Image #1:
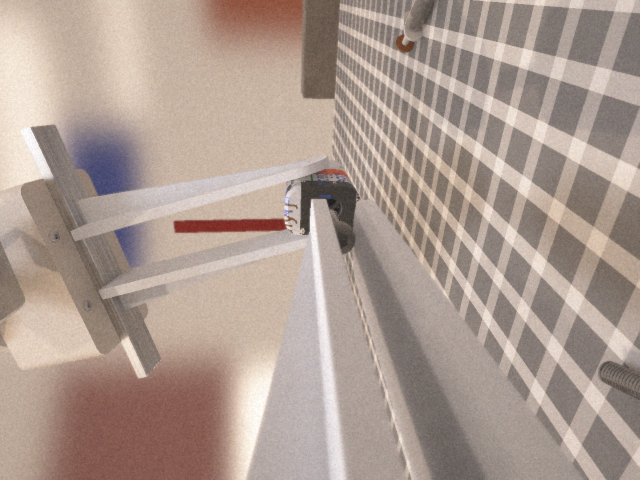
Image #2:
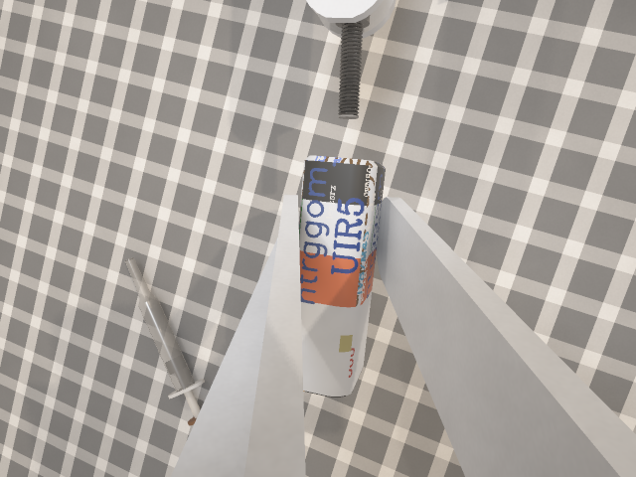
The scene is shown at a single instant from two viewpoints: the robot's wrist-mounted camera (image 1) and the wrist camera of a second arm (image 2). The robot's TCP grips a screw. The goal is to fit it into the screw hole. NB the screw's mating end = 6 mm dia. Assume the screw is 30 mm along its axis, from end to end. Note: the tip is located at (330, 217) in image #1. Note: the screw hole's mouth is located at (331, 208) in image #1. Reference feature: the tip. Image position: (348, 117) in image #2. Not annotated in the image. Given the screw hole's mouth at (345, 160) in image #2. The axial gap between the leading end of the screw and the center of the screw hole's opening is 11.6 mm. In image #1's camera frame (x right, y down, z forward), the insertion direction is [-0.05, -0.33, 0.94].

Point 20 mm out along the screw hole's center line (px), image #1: (336, 224)
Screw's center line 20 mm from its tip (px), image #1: (336, 231)
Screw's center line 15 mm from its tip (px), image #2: (350, 62)
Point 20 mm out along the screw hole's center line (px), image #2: (352, 87)
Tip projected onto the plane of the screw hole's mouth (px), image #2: (344, 159)
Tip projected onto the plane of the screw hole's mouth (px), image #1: (328, 208)
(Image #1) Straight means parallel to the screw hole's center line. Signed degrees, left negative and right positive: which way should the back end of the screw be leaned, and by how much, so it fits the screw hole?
-2°
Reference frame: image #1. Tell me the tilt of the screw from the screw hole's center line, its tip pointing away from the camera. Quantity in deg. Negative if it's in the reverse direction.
+3
